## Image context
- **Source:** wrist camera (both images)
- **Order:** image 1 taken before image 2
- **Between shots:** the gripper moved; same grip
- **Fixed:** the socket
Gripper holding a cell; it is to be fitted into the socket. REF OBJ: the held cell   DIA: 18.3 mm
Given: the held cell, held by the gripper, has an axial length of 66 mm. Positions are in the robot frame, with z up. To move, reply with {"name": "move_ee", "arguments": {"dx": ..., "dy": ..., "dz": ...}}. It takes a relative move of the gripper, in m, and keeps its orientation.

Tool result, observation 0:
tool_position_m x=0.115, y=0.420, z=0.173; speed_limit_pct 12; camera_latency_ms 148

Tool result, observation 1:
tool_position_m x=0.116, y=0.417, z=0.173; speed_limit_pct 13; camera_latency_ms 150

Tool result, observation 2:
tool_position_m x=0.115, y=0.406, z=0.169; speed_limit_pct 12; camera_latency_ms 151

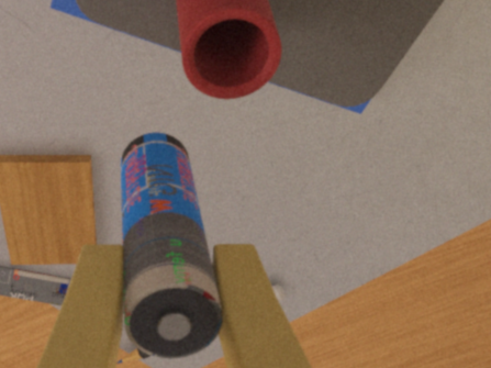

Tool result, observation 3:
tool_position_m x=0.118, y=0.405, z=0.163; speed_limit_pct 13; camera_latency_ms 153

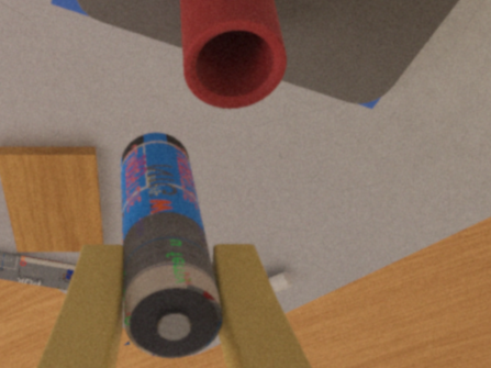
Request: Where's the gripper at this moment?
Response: x=0.118, y=0.405, z=0.163

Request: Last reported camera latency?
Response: 153 ms

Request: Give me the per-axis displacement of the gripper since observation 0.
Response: x=0.003, y=-0.015, z=-0.010
